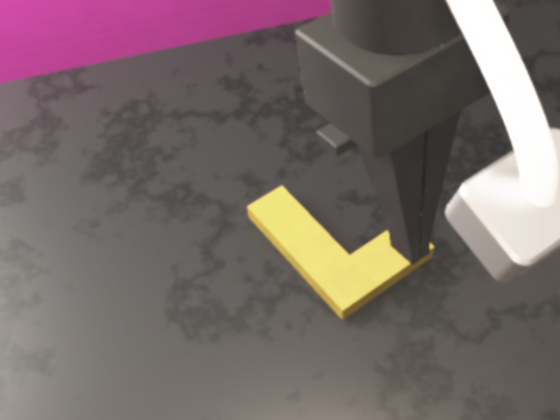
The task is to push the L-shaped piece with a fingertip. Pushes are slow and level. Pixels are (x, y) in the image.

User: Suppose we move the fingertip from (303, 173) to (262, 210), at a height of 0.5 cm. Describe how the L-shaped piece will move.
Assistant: It slides, and turns counterclockwise by about 20° (seen from above).
